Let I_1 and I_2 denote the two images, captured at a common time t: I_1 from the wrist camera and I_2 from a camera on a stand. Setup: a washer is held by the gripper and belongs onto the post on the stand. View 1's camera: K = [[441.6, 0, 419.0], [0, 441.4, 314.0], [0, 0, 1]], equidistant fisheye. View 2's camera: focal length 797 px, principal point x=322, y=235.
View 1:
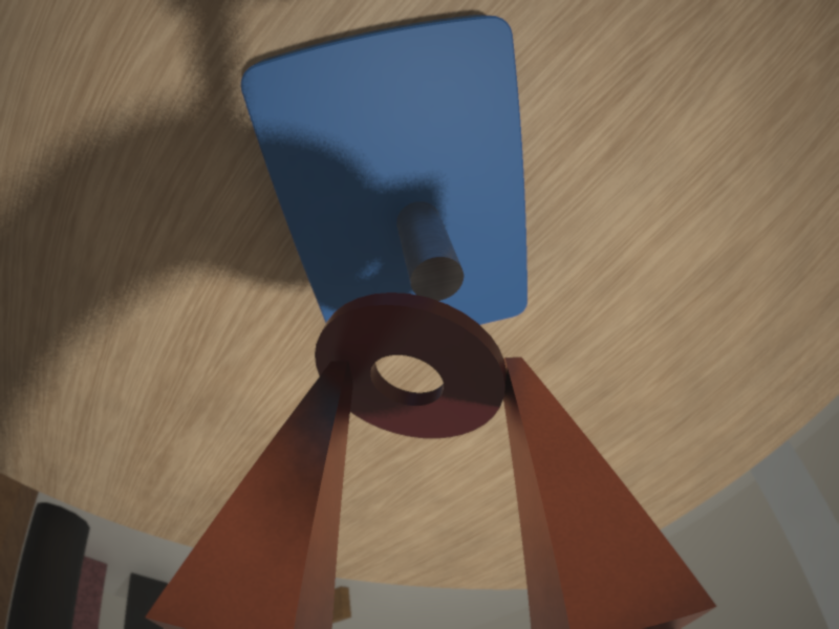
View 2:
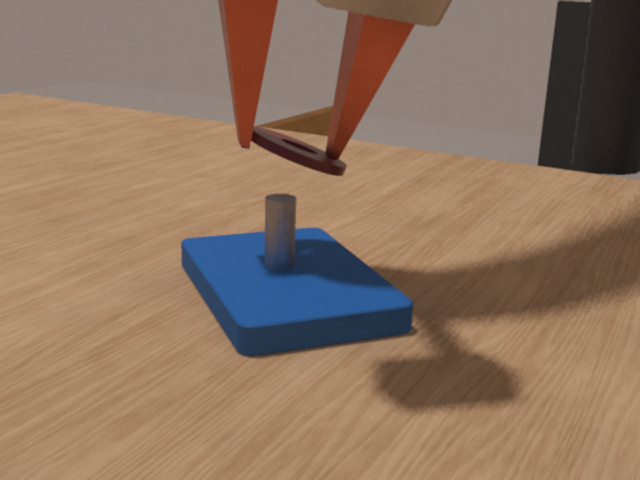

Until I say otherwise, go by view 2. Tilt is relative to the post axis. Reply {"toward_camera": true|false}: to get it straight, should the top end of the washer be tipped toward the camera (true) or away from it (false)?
{"toward_camera": true}
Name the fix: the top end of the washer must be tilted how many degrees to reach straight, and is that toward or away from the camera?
4 degrees toward the camera
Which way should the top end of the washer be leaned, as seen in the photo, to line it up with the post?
Left
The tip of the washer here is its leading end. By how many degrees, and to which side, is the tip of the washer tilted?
20° to the left
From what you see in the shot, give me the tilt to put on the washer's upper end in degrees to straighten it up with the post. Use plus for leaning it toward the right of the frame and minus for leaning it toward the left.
-20°
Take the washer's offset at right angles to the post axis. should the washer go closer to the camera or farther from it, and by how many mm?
closer to the camera, 18 mm
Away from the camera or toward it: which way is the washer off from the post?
away
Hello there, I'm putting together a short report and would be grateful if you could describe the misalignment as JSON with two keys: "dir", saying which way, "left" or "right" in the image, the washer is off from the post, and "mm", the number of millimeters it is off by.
{"dir": "right", "mm": 7}
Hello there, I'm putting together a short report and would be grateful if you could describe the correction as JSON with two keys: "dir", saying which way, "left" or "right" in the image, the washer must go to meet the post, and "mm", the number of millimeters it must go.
{"dir": "left", "mm": 7}
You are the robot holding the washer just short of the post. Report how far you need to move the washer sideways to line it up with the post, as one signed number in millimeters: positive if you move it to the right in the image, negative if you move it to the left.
-7 mm
